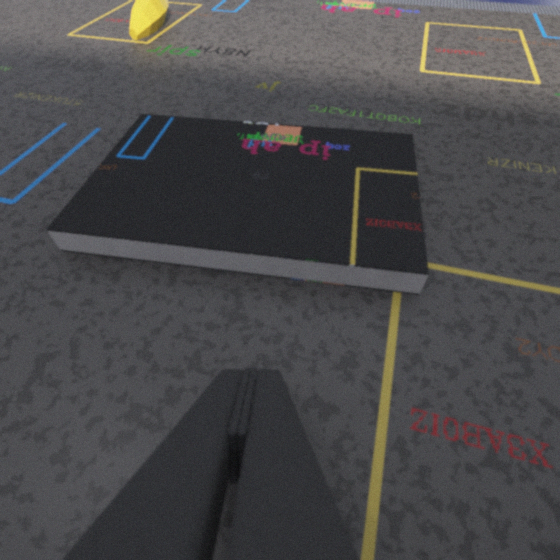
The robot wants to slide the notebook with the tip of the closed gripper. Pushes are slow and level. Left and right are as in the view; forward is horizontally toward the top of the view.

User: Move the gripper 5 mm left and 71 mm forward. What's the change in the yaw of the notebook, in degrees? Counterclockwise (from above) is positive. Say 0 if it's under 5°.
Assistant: 0

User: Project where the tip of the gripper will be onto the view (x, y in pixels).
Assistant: (248, 224)
